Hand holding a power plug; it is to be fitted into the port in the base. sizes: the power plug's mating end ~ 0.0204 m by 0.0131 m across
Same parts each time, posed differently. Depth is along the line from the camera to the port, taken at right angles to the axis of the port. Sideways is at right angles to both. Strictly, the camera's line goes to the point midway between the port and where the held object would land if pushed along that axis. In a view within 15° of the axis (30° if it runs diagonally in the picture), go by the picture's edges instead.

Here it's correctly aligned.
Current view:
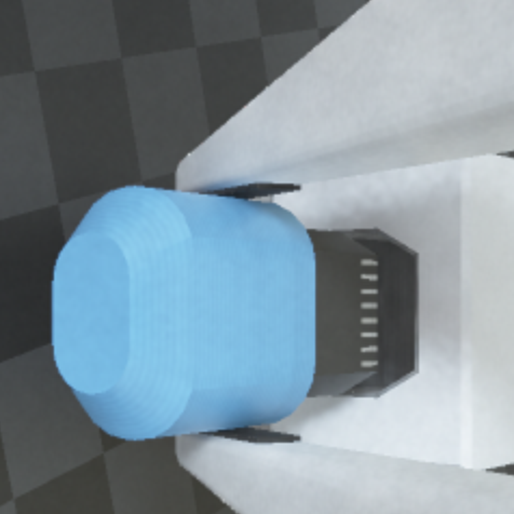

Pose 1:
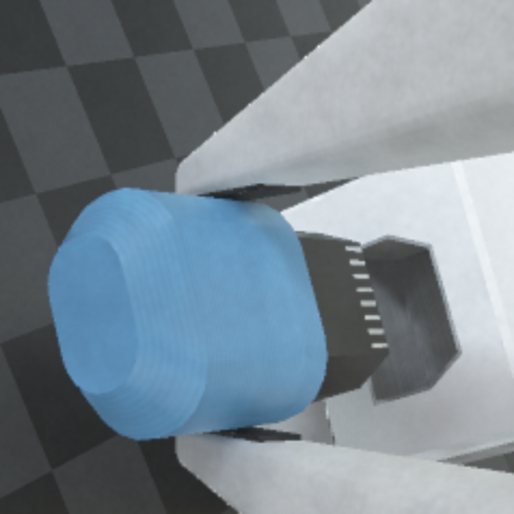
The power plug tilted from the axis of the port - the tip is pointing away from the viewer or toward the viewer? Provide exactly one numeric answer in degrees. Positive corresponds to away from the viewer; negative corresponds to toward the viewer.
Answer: 0

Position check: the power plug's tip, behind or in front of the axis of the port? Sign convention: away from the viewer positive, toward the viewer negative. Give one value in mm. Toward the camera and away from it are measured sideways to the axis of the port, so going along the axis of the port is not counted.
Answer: 0

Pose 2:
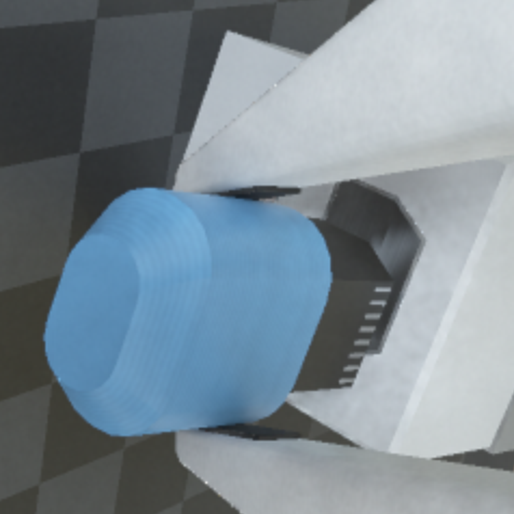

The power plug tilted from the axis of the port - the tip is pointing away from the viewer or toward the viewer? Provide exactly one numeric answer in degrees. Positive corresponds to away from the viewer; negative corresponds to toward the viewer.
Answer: 0

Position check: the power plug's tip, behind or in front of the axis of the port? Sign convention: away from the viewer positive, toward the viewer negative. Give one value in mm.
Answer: +2

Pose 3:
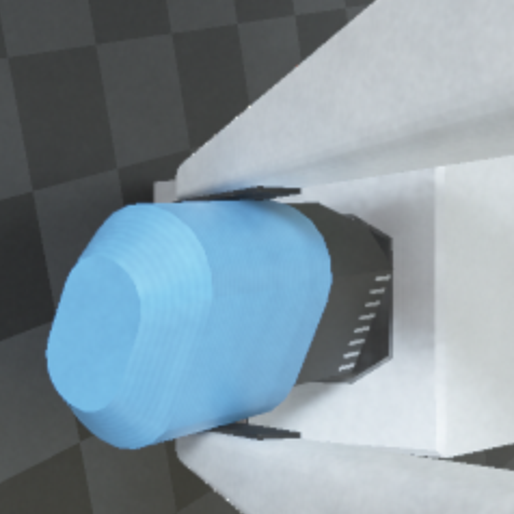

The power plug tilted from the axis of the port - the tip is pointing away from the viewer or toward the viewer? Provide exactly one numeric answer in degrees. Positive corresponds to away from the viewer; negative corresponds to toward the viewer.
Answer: 0

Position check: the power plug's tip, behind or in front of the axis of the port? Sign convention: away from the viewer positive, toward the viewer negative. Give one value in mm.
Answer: -2

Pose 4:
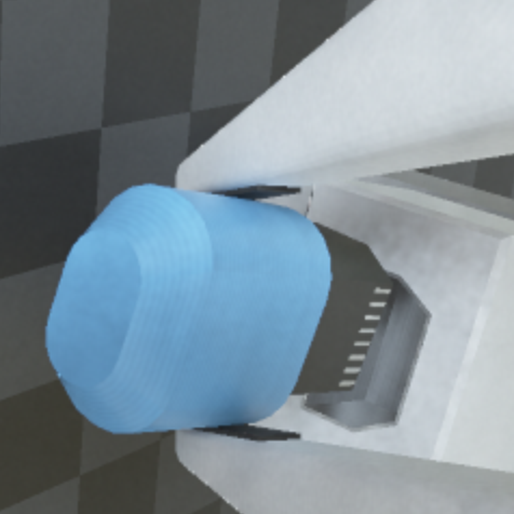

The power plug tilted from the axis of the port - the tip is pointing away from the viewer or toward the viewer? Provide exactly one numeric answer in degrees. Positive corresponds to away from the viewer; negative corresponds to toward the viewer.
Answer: 0

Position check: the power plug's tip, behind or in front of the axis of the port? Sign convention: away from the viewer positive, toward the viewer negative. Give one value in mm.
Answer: -1

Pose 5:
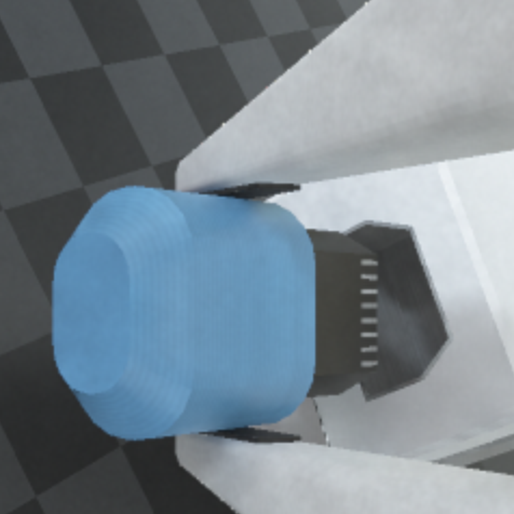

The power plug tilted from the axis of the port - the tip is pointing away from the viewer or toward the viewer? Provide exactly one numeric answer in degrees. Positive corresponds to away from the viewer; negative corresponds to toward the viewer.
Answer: +1

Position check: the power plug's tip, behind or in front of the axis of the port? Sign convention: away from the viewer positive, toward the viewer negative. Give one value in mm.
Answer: +3

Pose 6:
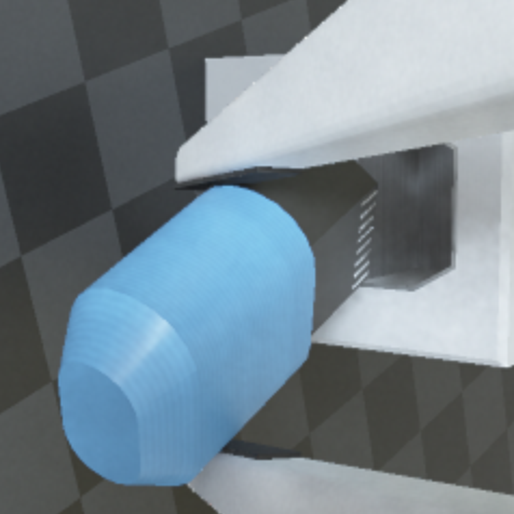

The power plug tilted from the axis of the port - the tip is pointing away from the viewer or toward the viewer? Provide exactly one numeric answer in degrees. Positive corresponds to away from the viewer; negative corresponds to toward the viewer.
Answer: -6

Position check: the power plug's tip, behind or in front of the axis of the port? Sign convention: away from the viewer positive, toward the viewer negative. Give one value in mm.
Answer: +3

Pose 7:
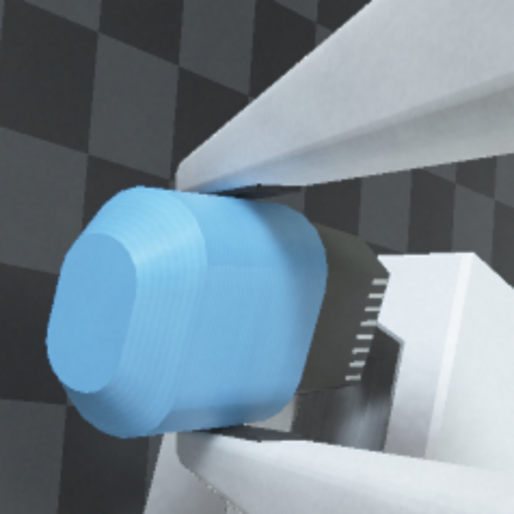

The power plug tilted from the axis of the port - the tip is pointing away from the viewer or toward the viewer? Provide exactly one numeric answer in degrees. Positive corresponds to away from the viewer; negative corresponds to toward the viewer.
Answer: +12
